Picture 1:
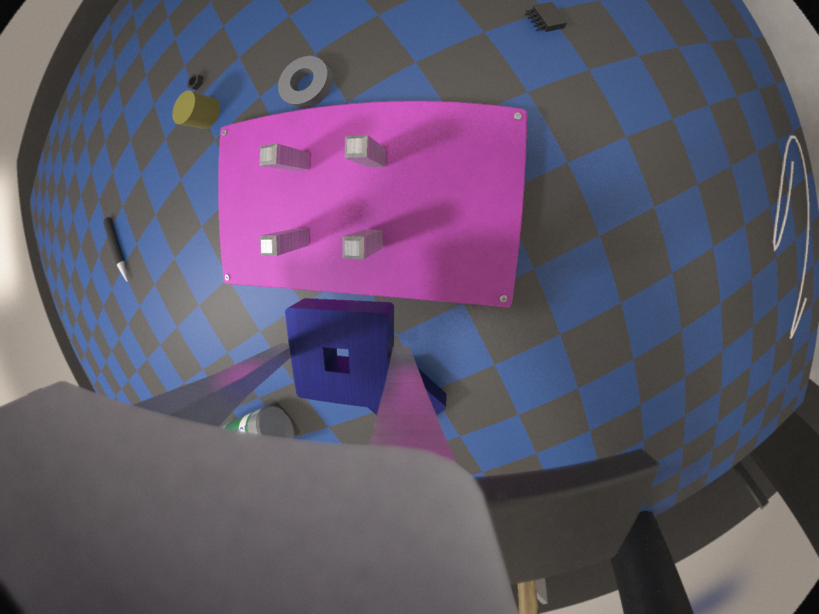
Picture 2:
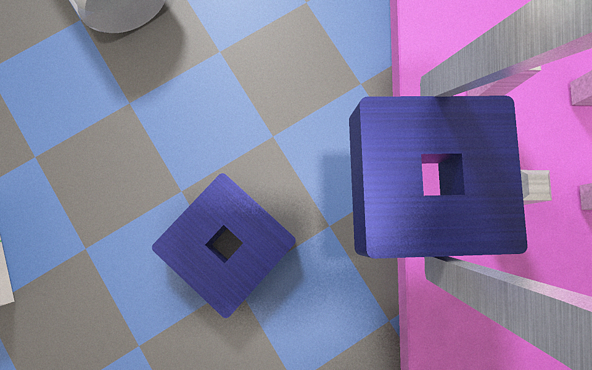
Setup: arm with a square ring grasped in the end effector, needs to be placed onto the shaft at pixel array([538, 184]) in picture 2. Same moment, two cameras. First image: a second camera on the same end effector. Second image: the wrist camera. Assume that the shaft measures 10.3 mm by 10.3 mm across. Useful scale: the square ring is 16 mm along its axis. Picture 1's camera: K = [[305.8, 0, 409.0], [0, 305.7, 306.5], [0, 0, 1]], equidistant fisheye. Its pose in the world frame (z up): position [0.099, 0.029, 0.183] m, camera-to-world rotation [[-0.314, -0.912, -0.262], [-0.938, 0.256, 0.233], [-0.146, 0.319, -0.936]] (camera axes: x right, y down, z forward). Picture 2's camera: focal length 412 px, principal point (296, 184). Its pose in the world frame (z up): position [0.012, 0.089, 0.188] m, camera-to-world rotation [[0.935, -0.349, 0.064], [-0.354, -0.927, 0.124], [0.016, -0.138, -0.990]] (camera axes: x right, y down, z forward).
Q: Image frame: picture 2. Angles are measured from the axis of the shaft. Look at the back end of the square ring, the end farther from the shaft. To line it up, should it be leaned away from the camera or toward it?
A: Toward it

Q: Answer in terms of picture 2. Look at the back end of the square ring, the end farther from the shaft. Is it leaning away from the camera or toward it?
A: Away

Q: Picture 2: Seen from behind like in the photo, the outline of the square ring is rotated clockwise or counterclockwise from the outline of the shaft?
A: counterclockwise

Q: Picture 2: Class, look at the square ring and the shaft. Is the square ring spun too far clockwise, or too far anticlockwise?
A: anticlockwise

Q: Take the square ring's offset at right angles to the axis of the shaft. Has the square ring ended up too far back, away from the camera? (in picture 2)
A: No

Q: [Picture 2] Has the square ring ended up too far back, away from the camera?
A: No

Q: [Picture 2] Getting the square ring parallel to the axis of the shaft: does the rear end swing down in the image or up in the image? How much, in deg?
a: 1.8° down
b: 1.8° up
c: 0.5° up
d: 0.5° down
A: b
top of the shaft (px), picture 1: (351, 248)
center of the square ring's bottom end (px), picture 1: (347, 345)
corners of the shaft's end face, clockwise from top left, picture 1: (344, 240), (359, 241), (359, 256), (344, 255)
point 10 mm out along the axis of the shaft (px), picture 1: (344, 251)
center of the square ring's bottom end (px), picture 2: (421, 181)
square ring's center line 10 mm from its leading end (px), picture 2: (434, 177)
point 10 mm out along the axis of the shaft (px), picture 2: (558, 179)
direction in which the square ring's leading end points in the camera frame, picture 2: [-0.06, 0.12, 0.99]
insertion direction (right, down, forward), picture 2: [-0.02, 0.14, 0.99]
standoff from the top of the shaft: 10.7 mm
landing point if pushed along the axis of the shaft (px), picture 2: (411, 186)
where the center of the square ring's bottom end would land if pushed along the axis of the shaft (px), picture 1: (354, 336)

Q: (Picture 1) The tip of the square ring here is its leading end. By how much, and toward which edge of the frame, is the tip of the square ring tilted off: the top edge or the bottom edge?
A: 2.5° toward the bottom edge

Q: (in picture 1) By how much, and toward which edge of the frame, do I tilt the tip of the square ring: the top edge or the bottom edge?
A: 2.5° toward the top edge
